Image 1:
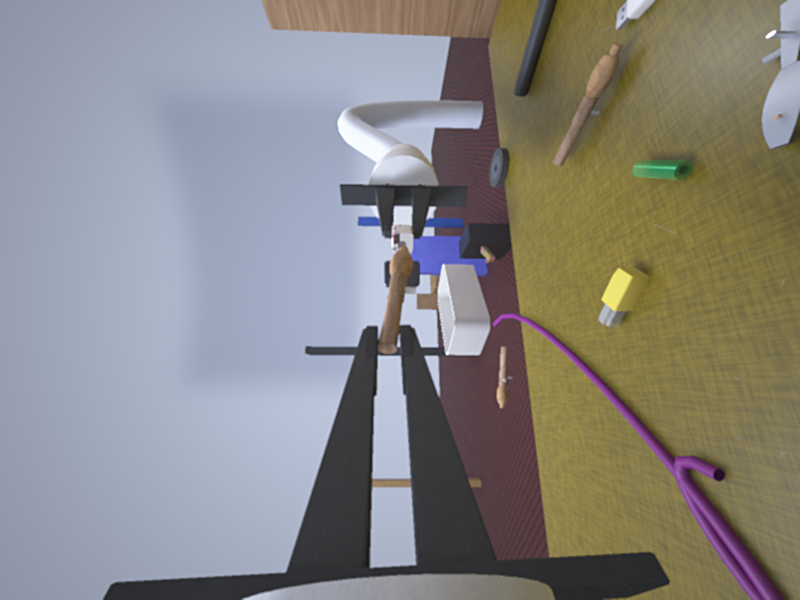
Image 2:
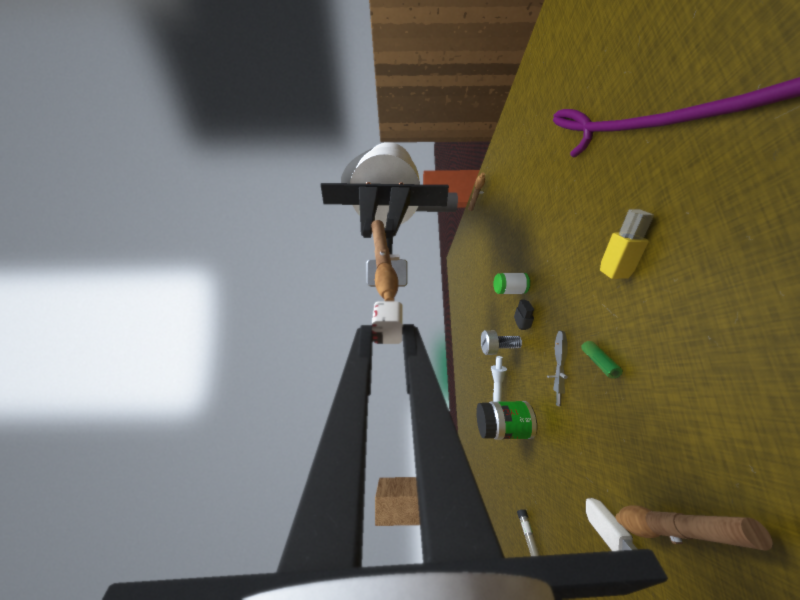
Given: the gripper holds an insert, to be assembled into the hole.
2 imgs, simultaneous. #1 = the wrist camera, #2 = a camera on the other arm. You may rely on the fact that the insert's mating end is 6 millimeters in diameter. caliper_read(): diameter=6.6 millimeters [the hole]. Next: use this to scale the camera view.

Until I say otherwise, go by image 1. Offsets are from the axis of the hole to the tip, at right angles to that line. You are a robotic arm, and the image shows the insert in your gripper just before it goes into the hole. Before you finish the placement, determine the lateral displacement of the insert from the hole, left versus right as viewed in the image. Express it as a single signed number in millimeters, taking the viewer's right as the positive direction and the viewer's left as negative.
+1 mm
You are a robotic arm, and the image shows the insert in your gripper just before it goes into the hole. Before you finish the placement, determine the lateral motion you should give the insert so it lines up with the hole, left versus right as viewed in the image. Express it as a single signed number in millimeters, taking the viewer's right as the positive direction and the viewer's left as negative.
-1 mm
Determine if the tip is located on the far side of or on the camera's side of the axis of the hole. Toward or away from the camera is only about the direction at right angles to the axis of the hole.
Camera's side
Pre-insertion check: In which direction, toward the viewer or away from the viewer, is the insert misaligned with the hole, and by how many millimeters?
Toward the viewer, 3 mm
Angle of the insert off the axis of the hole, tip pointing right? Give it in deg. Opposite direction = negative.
9.8
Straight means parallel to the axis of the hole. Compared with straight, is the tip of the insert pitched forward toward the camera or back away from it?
The tip is pitched forward toward the camera.
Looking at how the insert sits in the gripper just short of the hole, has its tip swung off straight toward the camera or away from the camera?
Its tip has swung 7.6° toward the camera.
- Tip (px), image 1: x=404, y=249
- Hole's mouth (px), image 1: x=402, y=244
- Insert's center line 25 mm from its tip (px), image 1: x=400, y=271
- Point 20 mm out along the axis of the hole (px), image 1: x=403, y=257
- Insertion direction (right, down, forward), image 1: [-0.04, -0.60, 0.80]
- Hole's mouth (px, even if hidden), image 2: x=387, y=311
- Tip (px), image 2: x=389, y=300
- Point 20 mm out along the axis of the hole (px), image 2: x=388, y=290
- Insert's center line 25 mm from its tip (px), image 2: x=385, y=273
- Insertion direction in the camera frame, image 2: [-0.01, 0.61, -0.79]
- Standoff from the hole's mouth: 14 mm
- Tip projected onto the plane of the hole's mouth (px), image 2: x=388, y=315
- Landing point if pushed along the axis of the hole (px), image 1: x=403, y=240
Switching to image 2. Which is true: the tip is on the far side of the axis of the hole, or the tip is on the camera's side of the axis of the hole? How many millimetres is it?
3 mm to the far side
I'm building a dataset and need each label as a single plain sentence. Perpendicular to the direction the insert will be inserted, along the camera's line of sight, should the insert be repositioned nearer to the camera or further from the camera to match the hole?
It should be repositioned nearer to the camera.
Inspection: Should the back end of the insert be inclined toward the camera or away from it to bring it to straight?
The back end should be inclined 8.1° away from the camera.
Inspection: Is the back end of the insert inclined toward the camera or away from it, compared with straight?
The back end is inclined 8.1° toward the camera.
